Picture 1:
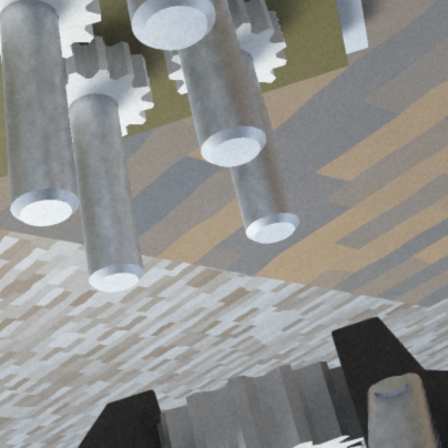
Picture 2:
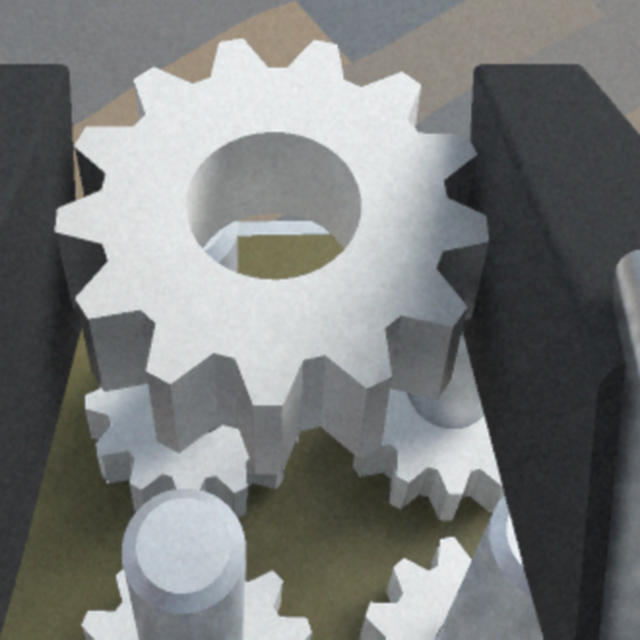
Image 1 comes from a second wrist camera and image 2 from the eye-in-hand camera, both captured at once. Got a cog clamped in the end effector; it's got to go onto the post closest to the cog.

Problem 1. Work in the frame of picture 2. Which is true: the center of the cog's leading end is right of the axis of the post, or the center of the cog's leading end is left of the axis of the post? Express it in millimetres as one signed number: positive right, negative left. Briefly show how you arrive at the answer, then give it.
Leading end at (273, 281), post at (183, 544)
Gap along the axis ≈ 42.8 mm
Pushed straight on, it lands at (264, 471)
Its miss has a component of 81.8 px right
Scale that way ≈ 9.63 px/mm
Offset = 81.8 / 9.63 = 8.5 mm
So: 8.5
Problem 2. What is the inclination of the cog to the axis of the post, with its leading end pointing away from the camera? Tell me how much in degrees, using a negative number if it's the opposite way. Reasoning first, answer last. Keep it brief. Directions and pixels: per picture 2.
If it were straight, the cog would be seen about 28° from end-on
It's seen about 30° from end-on
Its back end leans 30 - 28 = 2° away from the camera, so its leading end points toward the camera
So: -2
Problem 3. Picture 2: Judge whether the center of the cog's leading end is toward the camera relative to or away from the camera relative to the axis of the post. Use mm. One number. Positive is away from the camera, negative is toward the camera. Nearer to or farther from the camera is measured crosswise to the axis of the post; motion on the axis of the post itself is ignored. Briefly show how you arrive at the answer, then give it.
Picture 2: leading end at (273, 281), post at (183, 544)
Picture 1: leading end at (251, 398), post at (235, 152)
Let g be the gap along the axis, d the offset away from picture 2's camera, and s the offset to the right in picture 2
s ≈ 8.5 mm
In picture 2 it looks 19.1 mm out along the axis: 0.3 g + 0.95 d - 0.09 s = 19.1
In picture 1 it looks 40.6 mm out along the axis: 0.85 g + 0.53 d + 0.06 s = 40.6
Solving: g = 42.5 mm, d = 7.5 mm
So: 7.5
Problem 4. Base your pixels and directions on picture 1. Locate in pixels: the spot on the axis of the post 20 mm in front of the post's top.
(259, 245)
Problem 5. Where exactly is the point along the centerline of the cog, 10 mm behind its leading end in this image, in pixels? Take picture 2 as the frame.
(273, 213)
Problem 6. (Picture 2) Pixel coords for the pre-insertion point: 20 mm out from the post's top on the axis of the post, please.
(176, 474)
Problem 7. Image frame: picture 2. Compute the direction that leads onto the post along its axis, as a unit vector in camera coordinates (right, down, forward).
[-0.02, 0.60, 0.80]
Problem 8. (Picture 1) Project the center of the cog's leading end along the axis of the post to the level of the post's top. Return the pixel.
(203, 183)
